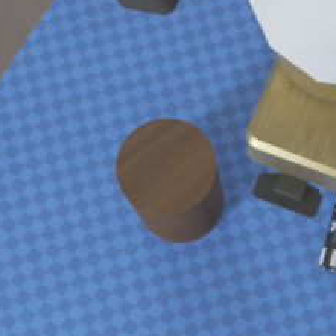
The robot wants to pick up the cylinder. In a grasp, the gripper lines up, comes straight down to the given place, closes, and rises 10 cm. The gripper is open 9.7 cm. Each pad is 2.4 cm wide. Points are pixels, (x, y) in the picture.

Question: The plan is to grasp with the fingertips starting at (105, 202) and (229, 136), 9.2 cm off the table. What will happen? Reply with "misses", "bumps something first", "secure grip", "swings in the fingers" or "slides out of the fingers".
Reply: secure grip
